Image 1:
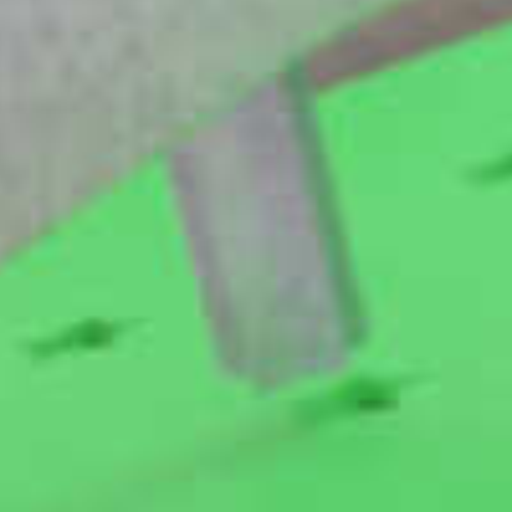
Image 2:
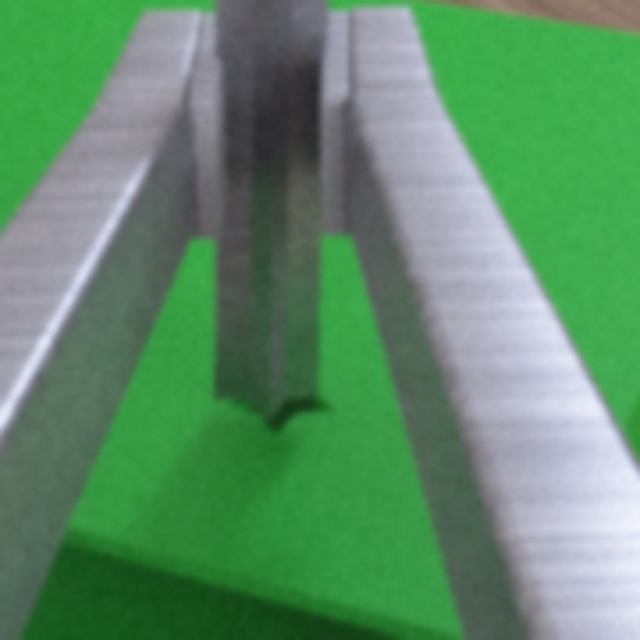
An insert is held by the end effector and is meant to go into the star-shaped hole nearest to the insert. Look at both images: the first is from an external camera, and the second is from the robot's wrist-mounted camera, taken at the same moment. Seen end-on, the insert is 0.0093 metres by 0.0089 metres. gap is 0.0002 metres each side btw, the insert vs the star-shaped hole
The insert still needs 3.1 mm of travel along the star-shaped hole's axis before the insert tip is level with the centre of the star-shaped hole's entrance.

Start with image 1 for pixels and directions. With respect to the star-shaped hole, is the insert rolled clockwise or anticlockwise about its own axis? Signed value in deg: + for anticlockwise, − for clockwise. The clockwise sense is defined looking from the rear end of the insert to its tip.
10
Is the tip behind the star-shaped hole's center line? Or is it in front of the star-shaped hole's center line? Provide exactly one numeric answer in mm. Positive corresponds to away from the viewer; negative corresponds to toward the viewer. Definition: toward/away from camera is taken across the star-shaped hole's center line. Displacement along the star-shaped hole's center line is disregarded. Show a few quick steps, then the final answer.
Image 1: tip at [298, 365], star-shaped hole at [353, 397]
Image 2: tip at [265, 385], star-shaped hole at [281, 396]
Let g be the gap along the axis, d the offset away from image 1's camera, and s the offset to the right in image 1
s ≈ -2.6 mm
In image 1 it looks 2.7 mm out along the axis: 0.96 g + 0.27 d = 2.7
In image 2 it looks -1.4 mm across the axis (right is positive): -0.61 d + 0.79 s = -1.4
Solving: g = 3.1 mm, d = -1.1 mm
=> -1.1
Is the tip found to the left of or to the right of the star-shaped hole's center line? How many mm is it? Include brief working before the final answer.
Tip at [298, 365], star-shaped hole at [353, 397]
Gap along the axis ≈ 3.1 mm
Pushed straight in, it lands at [311, 414]
Its miss has a component of 44.0 px to the left
Scale that way ≈ 16.97 px/mm
Offset = 44.0 / 16.97 = 2.6 mm
=> left, 2.6 mm
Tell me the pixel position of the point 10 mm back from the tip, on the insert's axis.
[258, 206]
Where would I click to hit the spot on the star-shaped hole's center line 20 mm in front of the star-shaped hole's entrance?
[267, 78]
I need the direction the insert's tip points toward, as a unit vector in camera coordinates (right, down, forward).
[0.20, 0.94, 0.27]
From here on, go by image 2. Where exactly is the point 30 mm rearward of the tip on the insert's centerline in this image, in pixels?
[269, 89]
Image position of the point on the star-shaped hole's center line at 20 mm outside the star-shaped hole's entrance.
[276, 206]
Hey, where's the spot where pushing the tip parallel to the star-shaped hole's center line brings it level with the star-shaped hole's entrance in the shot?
[266, 414]
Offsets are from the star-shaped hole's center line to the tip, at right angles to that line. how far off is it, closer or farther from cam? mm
closer, 2.4 mm
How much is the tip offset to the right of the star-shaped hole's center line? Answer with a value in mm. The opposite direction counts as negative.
-1.4
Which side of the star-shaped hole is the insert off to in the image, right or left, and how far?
Left, 1.4 mm
